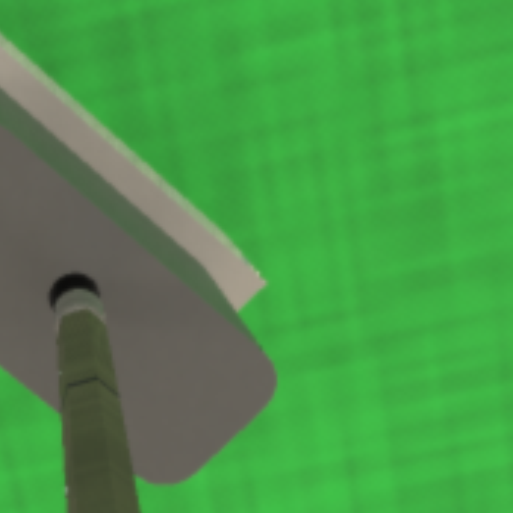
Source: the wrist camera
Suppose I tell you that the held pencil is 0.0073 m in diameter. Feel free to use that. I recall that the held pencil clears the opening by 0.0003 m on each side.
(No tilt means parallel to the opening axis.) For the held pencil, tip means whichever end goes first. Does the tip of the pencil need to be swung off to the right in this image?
No.
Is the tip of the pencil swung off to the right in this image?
Yes.
